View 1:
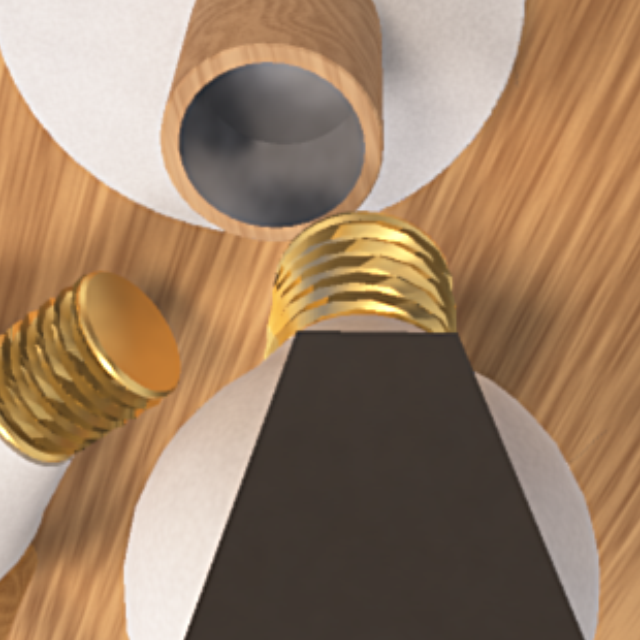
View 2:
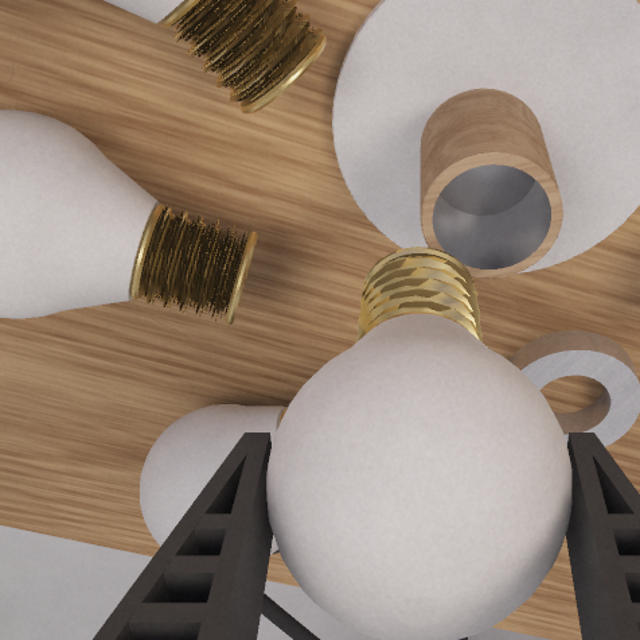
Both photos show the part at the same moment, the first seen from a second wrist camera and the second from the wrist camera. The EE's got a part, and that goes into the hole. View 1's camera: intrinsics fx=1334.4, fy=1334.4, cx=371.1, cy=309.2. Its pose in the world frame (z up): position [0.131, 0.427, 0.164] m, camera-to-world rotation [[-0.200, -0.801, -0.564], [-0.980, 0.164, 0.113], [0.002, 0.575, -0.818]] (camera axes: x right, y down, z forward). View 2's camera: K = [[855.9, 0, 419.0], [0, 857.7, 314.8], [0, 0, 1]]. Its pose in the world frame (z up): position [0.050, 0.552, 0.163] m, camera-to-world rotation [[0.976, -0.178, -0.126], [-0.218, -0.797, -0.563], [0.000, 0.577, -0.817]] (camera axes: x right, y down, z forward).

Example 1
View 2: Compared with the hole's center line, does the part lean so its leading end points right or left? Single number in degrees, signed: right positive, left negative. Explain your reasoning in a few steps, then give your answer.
Leading end at [419, 293]
50 mm back along its center line: [419, 454]
If it were straight, that would be at [419, 453]
The difference has a component of 0.1 px left
At about 5.74 px/mm, that's 0.1 / 5.74 = 0.0 mm
Its tail end leans asin(0.0 / 50) = 0° that way
Final answer: 0
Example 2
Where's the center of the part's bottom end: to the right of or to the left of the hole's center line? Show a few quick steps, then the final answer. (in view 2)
Leading end at [419, 293], hole at [491, 219]
Gap along the axis ≈ 10.1 mm
Pushed straight in, it lands at [419, 269]
Its miss has a component of 75.4 px left
Scale that way ≈ 4.41 px/mm
Offset = 75.4 / 4.41 = 17.1 mm
Final answer: Left
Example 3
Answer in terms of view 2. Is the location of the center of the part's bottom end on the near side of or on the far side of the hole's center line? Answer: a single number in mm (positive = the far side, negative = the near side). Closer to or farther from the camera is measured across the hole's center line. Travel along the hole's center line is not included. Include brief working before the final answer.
View 2: leading end at [419, 293], hole at [491, 219]
View 1: leading end at [362, 283], hole at [272, 148]
Let g be the gap along the axis, d the offset away from view 2's camera, and s the offset to the right in view 2
s ≈ -17.1 mm
In view 2 it looks 13.8 mm out along the axis: 0.49 g + 0.87 d + 0.08 s = 13.8
In view 1 it looks 17.3 mm out along the axis: 0.48 g - 0.19 d - 0.86 s = 17.3
Solving: g = 10.1 mm, d = 11.8 mm
Final answer: 11.8
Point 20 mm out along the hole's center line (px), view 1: [262, 221]
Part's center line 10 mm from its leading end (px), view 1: [362, 324]
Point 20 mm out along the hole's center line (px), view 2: [498, 267]
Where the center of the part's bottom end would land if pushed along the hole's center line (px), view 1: [362, 245]
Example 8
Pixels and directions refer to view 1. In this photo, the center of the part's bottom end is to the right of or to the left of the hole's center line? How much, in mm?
Right, 14.0 mm
